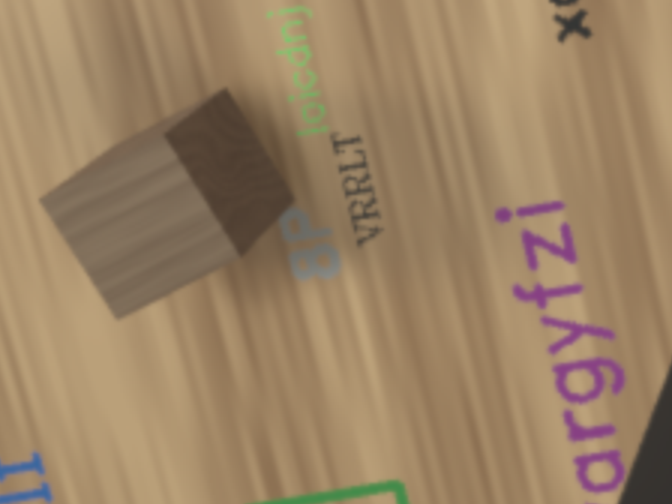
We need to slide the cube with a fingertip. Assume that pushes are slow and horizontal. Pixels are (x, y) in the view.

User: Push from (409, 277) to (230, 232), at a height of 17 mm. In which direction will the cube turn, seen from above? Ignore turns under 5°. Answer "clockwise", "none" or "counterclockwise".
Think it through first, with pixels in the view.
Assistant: In the view, it goes mostly left.
The center of mass is at (173, 199). Projected to the push's height, it's at (157, 213).
The push's line passes through the center of mass.
Pushing left, through the center of mass, slides it with almost no turn.
Answer: none
